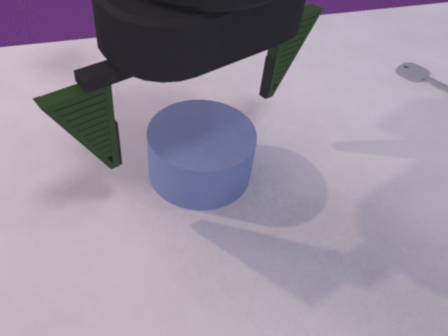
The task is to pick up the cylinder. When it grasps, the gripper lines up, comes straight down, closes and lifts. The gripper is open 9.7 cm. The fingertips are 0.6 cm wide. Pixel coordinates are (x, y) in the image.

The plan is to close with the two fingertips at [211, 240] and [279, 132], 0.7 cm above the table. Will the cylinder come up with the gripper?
No
